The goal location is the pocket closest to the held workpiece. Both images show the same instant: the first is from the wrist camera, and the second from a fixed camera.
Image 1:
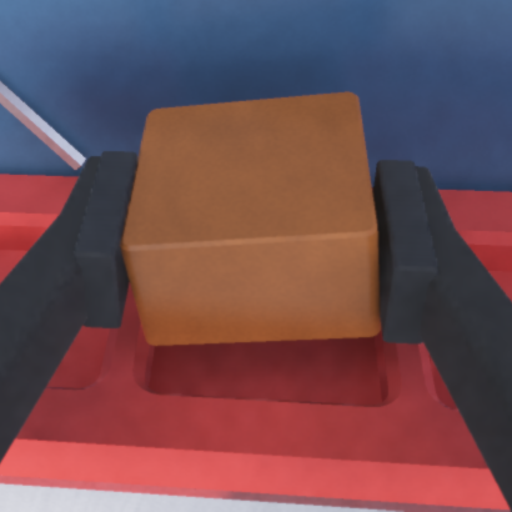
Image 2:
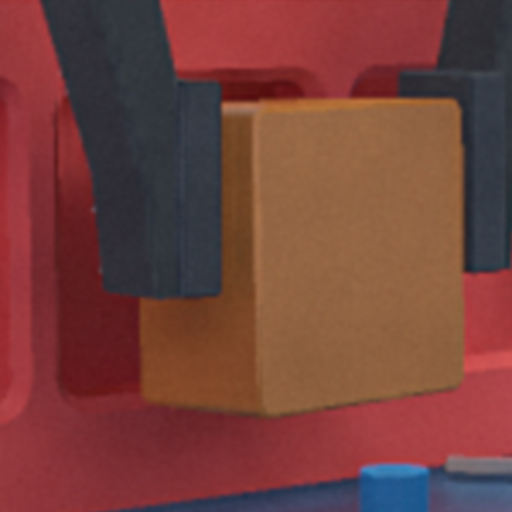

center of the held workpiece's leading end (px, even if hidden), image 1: (262, 261)
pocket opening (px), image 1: (266, 301)
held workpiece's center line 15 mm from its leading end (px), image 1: (252, 198)
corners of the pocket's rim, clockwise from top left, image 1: (166, 224), (369, 232), (392, 398), (141, 384)
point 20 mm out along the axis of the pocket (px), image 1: (270, 220)
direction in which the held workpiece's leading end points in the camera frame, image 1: [0.16, 0.80, 0.58]
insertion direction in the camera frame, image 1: [0.03, 0.81, 0.58]
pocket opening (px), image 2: (196, 236)
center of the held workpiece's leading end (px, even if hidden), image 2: (243, 246)
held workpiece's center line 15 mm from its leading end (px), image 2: (322, 252)
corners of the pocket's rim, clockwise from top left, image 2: (65, 88), (315, 80), (316, 374), (69, 402)
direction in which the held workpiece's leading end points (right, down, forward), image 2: [-0.70, -0.04, 0.71]
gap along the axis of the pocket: 10 mm
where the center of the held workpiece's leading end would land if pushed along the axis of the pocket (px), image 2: (202, 242)
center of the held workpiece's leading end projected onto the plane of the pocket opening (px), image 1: (260, 298)
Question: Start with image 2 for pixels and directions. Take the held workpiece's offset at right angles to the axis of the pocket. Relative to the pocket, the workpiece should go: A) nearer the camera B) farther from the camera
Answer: A
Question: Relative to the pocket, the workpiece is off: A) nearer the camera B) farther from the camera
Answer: B
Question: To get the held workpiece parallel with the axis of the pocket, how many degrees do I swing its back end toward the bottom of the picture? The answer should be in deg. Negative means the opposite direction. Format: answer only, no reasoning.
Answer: 2
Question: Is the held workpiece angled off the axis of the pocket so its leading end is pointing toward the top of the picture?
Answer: no
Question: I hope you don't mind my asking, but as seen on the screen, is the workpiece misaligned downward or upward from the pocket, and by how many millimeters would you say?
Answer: Downward, 1 mm
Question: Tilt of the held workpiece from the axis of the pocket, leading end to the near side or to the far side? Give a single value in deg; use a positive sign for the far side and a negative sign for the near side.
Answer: -8
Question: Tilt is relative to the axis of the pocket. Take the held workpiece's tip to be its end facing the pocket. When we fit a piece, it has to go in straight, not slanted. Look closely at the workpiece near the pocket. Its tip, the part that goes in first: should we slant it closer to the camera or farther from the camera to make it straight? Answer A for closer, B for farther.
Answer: B
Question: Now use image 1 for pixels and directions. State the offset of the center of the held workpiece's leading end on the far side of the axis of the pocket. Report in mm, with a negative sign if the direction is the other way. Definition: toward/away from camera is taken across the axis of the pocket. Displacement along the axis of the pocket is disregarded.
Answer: 1
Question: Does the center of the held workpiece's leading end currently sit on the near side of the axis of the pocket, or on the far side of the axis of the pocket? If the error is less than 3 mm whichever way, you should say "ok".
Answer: ok
